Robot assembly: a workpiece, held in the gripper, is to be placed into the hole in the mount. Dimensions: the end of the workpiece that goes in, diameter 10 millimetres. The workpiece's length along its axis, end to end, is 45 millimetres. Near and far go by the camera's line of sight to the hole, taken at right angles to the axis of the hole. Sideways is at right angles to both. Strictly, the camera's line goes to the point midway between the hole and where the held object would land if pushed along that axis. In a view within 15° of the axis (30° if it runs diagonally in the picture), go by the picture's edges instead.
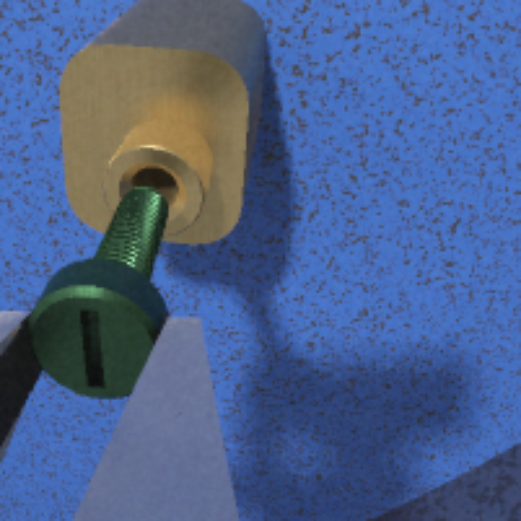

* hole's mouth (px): (152, 193)
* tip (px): (144, 208)
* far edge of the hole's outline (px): (143, 212)
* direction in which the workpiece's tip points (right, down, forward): [-0.06, -0.42, 0.91]
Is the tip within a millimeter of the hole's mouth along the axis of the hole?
no
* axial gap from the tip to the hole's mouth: 8.2 mm
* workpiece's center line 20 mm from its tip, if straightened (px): (118, 269)
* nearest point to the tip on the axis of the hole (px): (143, 214)
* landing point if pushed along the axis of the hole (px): (153, 188)
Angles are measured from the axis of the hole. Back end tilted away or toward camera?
toward
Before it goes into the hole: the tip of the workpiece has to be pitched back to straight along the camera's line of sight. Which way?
Toward the lens
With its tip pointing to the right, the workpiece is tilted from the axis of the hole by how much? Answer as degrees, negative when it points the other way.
-1.3
